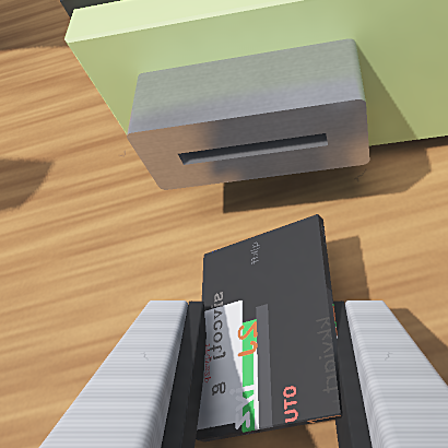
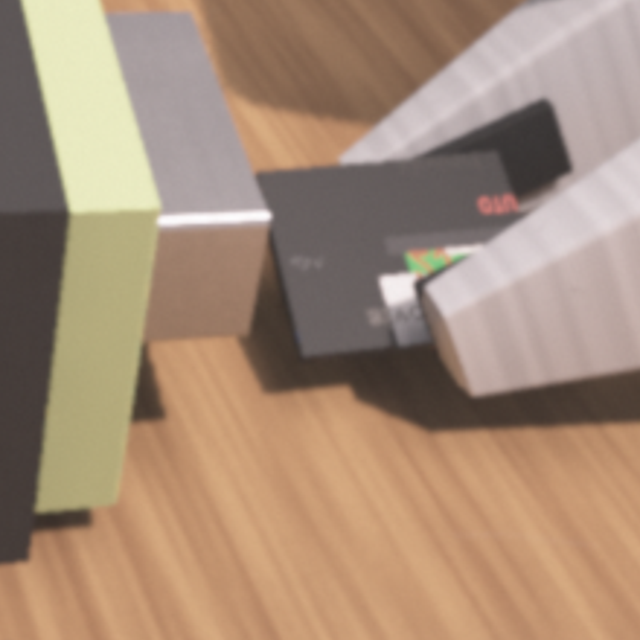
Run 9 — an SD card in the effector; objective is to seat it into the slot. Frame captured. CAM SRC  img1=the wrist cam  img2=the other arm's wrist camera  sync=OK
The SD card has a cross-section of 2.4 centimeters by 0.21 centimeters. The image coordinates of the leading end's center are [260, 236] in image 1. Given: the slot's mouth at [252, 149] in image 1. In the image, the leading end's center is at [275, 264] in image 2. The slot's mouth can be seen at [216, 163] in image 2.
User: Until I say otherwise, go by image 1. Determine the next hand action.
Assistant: Roll the SD card 20° clockwise, as seen from its rear end. Shift the SD card 1.5 mm to the left and 14.0 mm toward the viewer. Then push it straight in.

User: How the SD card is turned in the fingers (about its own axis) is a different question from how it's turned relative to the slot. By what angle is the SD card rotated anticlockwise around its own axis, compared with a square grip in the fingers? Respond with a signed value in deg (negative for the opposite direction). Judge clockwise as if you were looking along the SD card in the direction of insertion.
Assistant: 32
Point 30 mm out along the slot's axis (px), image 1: [251, 324]
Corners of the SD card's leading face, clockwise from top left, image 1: [203, 253], [317, 213], [323, 218], [210, 258]
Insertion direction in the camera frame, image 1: [-0.01, -0.82, 0.57]
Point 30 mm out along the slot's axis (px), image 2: [465, 154]
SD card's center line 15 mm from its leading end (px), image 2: [395, 252]
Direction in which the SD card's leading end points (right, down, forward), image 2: [-0.96, 0.03, -0.28]
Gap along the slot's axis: 8.8 mm
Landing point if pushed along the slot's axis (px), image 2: [203, 268]
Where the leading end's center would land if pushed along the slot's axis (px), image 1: [260, 196]
